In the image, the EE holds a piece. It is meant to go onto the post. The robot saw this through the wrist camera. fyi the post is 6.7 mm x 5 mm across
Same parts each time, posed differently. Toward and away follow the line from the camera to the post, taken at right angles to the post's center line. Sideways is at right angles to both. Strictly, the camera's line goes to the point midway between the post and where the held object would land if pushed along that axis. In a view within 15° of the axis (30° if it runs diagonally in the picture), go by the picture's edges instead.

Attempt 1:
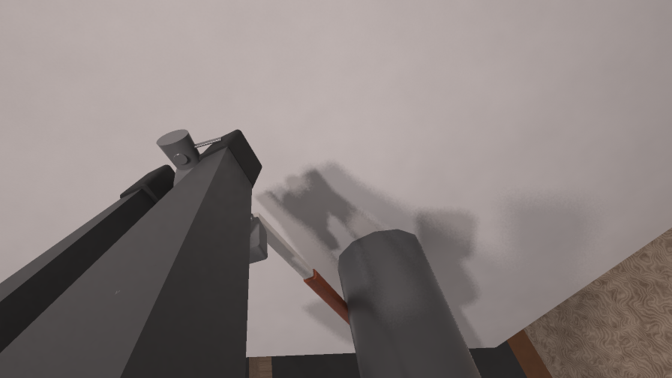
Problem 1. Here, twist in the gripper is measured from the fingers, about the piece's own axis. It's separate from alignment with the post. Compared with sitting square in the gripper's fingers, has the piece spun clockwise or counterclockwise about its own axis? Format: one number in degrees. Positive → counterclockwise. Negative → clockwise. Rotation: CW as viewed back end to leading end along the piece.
0

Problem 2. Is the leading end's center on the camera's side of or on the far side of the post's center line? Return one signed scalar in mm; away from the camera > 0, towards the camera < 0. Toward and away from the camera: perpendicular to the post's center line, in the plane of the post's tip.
-17.1

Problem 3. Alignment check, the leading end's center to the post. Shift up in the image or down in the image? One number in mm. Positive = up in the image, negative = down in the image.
11.6

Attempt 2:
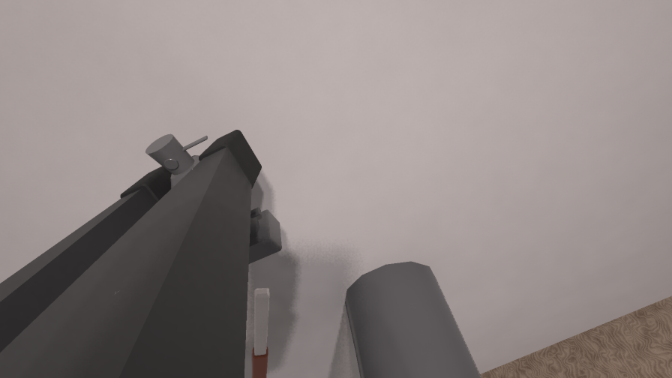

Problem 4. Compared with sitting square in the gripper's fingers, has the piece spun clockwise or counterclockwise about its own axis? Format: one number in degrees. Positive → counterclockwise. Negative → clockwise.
0

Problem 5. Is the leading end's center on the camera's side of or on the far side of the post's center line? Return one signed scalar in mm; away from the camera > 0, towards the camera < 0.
7.8

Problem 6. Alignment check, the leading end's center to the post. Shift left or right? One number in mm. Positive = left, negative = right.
-0.2

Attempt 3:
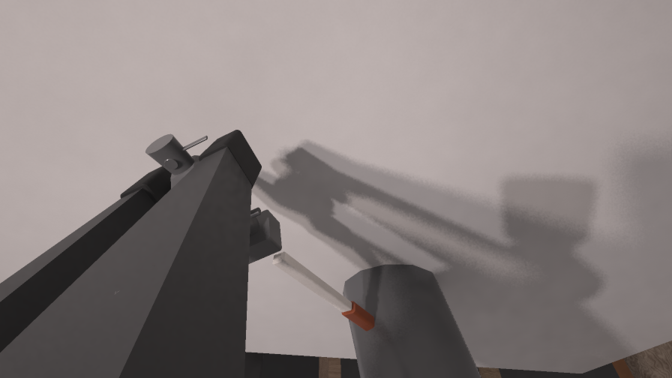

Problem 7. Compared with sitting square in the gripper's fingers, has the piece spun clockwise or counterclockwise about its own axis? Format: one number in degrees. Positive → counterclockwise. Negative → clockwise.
0

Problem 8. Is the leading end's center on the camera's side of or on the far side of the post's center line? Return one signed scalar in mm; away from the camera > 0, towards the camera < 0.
1.0

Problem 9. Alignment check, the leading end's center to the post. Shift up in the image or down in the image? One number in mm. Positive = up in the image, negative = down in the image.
-1.1

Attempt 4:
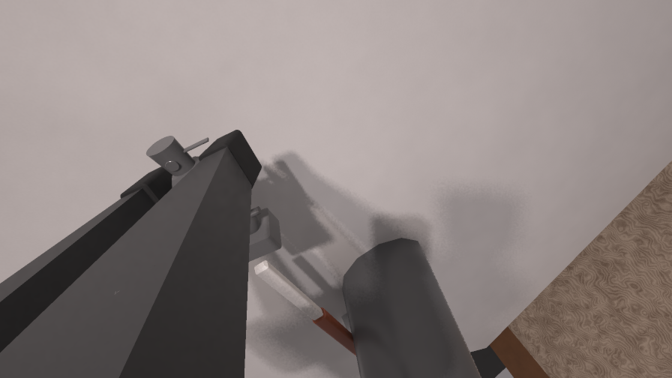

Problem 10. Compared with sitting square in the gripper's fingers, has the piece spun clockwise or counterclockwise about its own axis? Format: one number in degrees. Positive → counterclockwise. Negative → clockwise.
0

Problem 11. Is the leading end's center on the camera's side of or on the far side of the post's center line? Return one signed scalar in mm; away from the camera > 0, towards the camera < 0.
-0.8

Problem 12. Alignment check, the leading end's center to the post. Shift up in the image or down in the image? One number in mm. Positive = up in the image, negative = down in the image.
-8.8

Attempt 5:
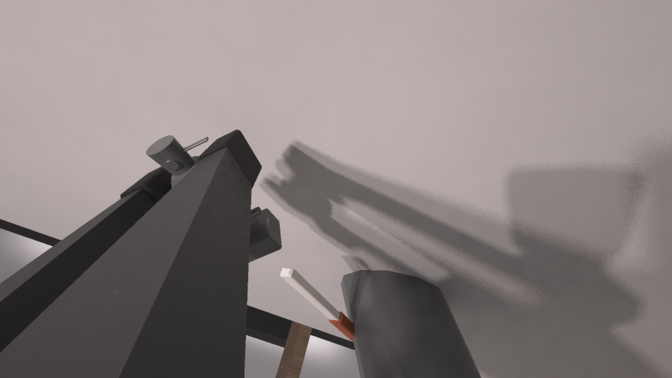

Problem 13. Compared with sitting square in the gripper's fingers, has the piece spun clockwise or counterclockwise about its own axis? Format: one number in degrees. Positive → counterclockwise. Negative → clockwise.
0

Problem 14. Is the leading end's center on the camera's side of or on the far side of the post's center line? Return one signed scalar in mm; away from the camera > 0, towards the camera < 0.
-0.9

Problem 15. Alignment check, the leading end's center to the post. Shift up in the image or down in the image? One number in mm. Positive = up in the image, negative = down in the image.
-2.6

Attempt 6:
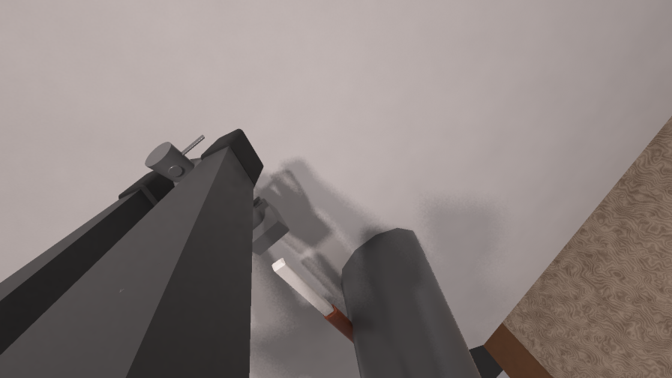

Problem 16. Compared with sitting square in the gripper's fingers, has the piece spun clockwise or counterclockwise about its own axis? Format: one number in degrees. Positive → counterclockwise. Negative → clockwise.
18

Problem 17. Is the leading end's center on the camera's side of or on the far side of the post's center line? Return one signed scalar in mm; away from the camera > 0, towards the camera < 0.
-1.9

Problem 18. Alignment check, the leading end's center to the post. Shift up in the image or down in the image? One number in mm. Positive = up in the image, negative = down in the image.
-7.4
